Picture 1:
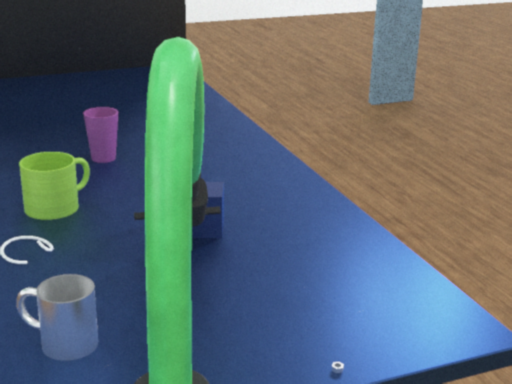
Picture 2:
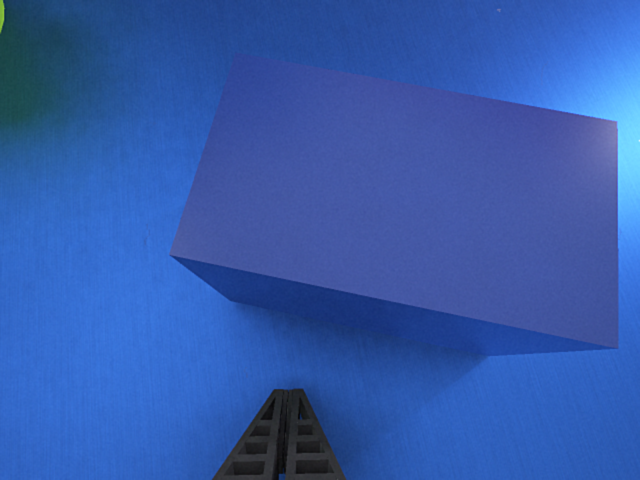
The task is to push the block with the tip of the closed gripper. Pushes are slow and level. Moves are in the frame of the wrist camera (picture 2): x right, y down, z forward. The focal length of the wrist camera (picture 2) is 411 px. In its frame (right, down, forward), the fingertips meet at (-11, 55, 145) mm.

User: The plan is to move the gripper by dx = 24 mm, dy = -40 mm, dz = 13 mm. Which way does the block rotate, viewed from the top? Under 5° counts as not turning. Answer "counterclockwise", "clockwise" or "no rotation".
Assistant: no rotation

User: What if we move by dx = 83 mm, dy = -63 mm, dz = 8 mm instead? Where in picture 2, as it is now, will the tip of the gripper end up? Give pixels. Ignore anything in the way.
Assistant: (515, 219)

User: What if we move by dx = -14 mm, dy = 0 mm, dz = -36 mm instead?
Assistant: (224, 449)

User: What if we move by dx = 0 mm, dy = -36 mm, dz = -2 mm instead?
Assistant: (288, 295)
